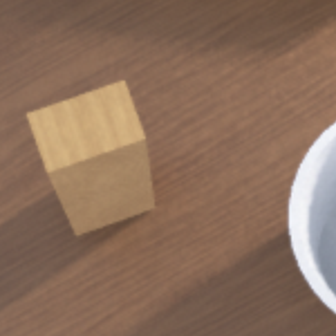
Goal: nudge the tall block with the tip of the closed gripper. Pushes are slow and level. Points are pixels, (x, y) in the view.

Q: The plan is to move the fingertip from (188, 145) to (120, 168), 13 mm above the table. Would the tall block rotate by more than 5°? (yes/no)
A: yes
